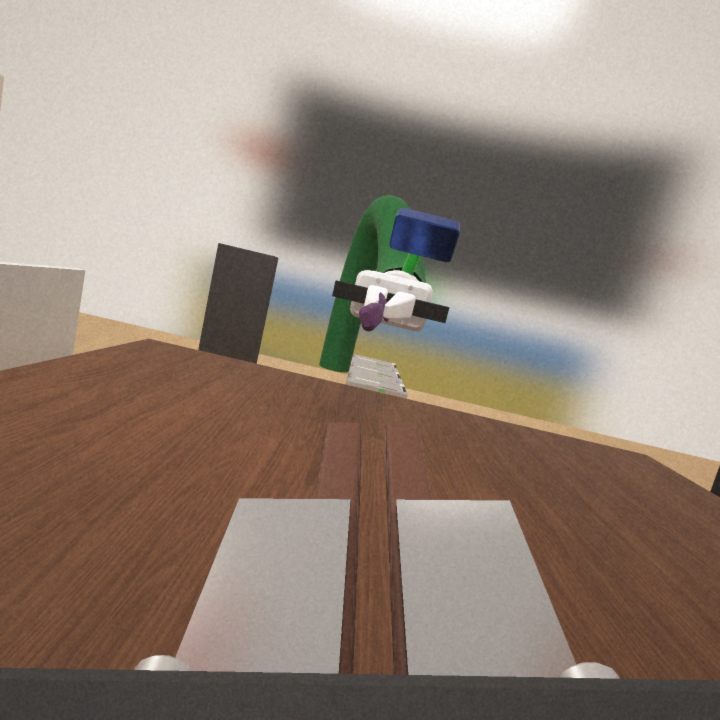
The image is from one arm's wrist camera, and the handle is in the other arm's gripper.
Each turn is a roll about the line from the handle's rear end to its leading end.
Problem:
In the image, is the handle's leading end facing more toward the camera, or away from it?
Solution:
toward
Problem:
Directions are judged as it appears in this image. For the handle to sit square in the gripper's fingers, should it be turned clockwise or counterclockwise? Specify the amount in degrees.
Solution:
clockwise, 27°
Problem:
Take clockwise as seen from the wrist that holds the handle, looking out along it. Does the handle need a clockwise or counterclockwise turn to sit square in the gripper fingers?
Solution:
counterclockwise
